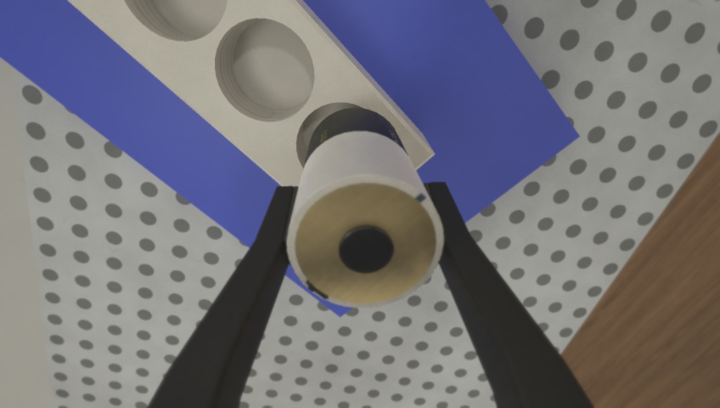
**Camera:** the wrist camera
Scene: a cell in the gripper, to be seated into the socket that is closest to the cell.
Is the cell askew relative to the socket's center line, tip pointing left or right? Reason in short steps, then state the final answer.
Tip at [355, 154]
50 mm back along its center line: [363, 222]
If it were straight, that would be at [357, 224]
The difference has a component of 6.0 px right
At about 4.23 px/mm, that's 6.0 / 4.23 = 1.4 mm
Its rear end leans asin(1.4 / 50) = 2° that way, so its tip points left
Final answer: Left
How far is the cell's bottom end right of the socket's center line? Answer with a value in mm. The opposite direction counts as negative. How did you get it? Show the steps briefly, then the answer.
Tip at [355, 154], socket at [341, 147]
Gap along the axis ≈ 8.3 mm
Pushed straight in, it lands at [354, 147]
Its miss has a component of 13.5 px right
Scale that way ≈ 2.67 px/mm
Offset = 13.5 / 2.67 = 5.1 mm
Final answer: 5.1
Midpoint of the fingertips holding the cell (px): [361, 197]
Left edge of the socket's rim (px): [296, 146]
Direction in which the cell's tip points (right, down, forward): [-0.05, -0.44, 0.90]
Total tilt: 2°
